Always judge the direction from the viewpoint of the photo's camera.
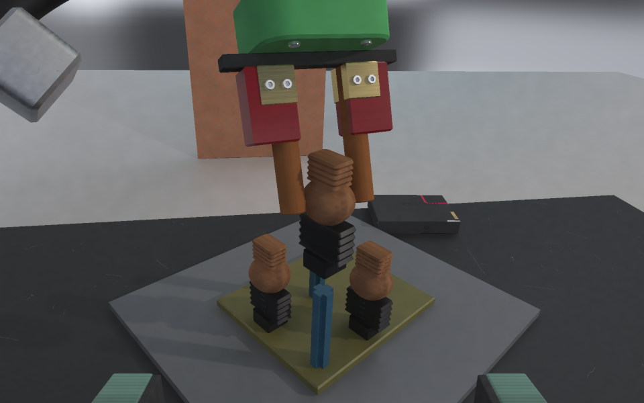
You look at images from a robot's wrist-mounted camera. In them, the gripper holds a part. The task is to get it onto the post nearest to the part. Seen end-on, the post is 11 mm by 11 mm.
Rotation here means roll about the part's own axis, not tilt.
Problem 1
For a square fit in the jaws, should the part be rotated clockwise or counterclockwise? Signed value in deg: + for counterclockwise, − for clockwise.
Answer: -20
